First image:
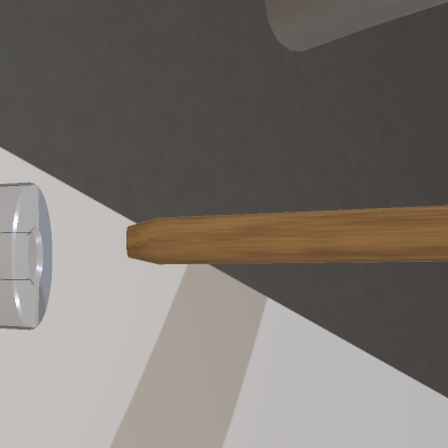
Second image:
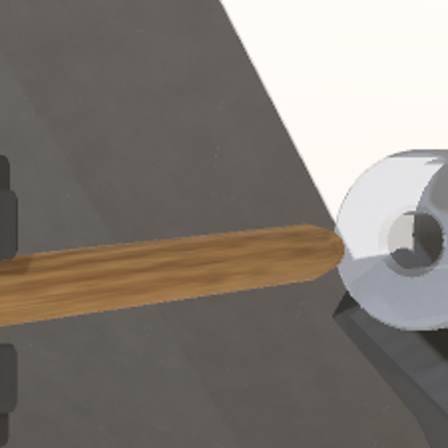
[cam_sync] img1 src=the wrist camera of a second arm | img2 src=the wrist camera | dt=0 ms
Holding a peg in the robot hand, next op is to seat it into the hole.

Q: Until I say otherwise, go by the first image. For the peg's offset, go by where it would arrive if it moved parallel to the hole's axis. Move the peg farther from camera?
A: No
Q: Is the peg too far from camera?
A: Yes
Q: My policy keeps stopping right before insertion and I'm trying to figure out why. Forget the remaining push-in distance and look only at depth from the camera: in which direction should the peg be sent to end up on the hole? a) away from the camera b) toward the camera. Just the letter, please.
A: b
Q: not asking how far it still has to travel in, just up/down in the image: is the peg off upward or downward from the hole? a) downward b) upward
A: b
